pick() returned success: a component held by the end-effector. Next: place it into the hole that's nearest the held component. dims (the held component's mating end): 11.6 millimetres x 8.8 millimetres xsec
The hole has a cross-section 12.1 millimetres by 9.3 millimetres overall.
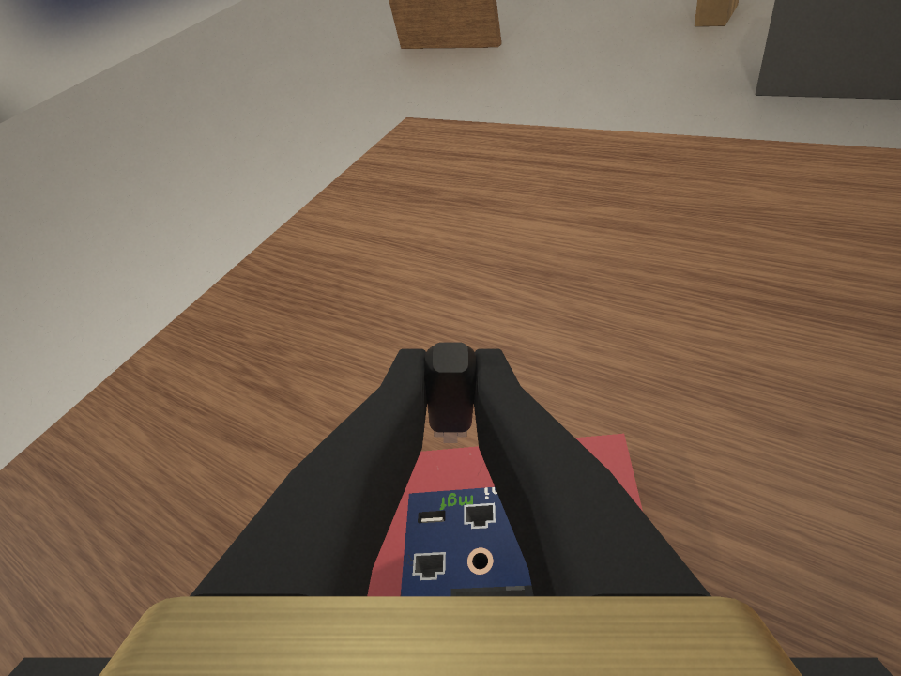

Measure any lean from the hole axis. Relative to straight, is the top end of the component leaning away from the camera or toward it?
It leans 17 degrees toward the camera.

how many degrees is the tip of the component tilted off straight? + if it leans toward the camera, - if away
-17°

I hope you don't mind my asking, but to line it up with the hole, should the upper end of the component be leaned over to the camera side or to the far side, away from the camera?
Far side

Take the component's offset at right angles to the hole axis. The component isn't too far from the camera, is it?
Yes, it is.

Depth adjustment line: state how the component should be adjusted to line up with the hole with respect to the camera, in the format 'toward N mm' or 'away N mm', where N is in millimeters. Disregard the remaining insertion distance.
toward 3 mm

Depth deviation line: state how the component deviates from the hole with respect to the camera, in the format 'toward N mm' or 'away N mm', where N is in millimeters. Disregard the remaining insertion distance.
away 3 mm

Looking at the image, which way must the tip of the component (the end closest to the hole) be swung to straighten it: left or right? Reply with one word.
right

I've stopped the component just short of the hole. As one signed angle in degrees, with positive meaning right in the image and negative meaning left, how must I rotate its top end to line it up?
-7°
